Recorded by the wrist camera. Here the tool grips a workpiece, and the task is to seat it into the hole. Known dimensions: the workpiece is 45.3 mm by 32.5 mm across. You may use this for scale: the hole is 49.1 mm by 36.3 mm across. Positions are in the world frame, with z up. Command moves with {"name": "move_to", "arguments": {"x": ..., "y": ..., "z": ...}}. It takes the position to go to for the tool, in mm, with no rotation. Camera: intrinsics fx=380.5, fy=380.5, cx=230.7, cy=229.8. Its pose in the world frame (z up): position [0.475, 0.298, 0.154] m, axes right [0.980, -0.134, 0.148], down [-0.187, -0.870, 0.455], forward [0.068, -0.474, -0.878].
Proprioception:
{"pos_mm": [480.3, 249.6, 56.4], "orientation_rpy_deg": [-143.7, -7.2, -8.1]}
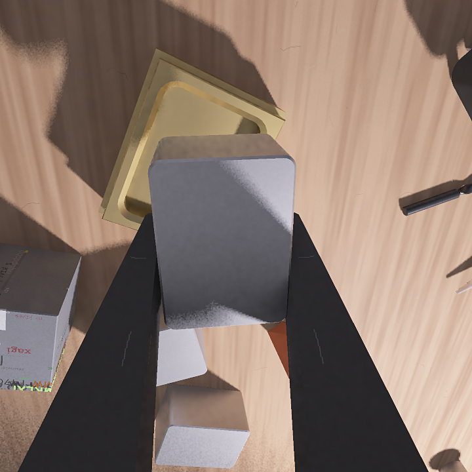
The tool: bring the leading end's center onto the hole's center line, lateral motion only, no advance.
{"name": "move_to", "arguments": {"x": 474.5, "y": 253.9, "z": 56.4}}
